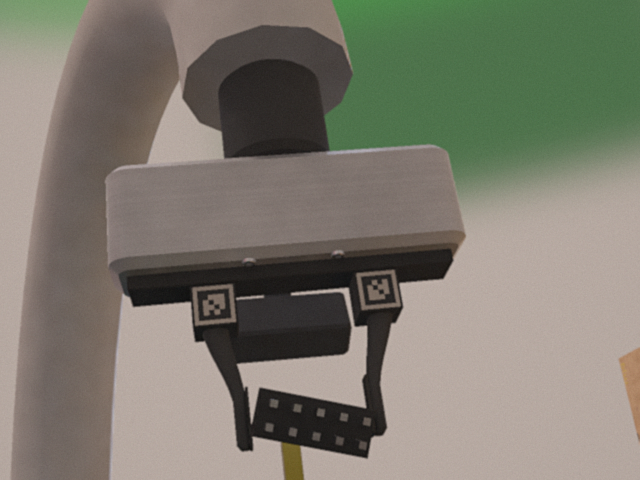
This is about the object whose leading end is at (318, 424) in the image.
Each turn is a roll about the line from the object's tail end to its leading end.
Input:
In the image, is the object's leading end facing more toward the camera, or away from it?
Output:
Toward
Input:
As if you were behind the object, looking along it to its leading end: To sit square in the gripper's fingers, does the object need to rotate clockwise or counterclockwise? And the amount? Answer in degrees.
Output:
Clockwise, 17°
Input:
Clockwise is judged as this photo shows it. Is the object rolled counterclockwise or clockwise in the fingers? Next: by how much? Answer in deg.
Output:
Clockwise, 17°
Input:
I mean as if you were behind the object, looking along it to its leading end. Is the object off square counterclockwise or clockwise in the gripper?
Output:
Counterclockwise
